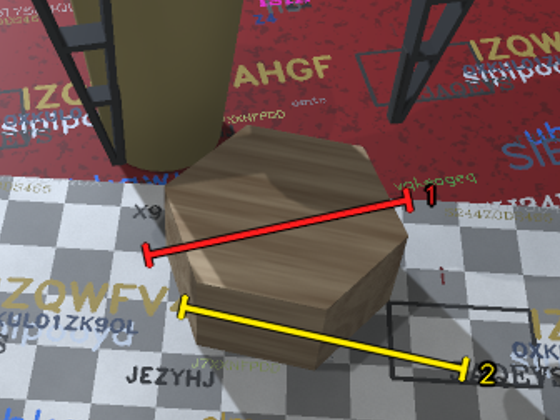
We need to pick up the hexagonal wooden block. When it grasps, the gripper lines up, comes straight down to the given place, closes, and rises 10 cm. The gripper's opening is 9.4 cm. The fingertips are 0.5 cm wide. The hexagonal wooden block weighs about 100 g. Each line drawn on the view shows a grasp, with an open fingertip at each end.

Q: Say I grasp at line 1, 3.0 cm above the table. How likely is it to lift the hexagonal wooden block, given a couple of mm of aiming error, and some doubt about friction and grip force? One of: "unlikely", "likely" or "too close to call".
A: likely
